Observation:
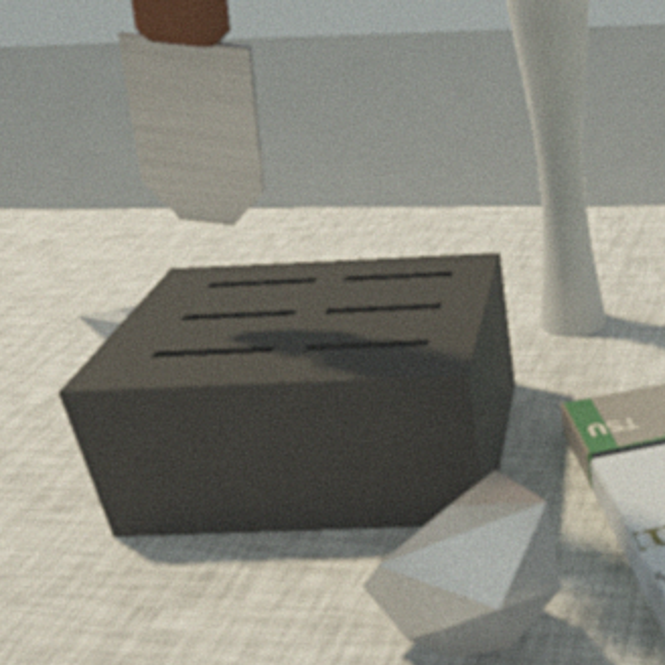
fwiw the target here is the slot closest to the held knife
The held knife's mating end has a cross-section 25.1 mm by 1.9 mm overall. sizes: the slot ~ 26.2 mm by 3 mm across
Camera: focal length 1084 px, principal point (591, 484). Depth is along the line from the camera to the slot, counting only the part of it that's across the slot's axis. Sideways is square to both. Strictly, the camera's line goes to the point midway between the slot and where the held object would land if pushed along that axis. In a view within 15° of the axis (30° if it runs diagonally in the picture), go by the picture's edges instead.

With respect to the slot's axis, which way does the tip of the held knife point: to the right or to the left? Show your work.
Tip at (208, 221)
30 mm back along its center line: (189, 76)
If it were straight, that would be at (168, 74)
The difference has a component of 19.8 px to the right
At about 5.33 px/mm, that's 19.8 / 5.33 = 3.7 mm
Its top leans asin(3.7 / 30) = 7° that way, so its tip points to the left
Answer: Left
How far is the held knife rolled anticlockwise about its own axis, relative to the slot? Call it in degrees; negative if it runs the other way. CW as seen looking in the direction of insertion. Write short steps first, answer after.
Across its tip, its midline runs from (180, 218) to (235, 224)
Matched to the slot, that would run from (180, 219) to (235, 224)
So it's rolled about 2° clockwise
Answer: -2
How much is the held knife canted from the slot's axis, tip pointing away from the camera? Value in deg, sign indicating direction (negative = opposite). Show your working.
If it were straight, the held knife would be seen about 72° from end-on
It's seen about 67° from end-on
Its top leans 72 - 67 = 5° nearer to the camera, so its tip points further from the camera
Answer: +5
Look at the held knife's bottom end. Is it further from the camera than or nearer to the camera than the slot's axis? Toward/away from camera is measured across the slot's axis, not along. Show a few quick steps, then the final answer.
Tip at (208, 221), slot at (239, 315)
Gap along the axis ≈ 23.0 mm
Pushed straight in, it lands at (234, 321)
Its miss has a component of 5.0 px nearer to the camera
Scale that way ≈ 1.74 px/mm
Offset = 5.0 / 1.74 = 2.9 mm
Answer: Nearer
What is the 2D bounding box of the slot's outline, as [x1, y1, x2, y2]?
[180, 309, 297, 320]
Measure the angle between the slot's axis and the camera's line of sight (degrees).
68°
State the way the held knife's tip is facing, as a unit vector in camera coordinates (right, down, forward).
[-0.09, 0.80, 0.59]
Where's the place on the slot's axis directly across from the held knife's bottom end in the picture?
(213, 216)
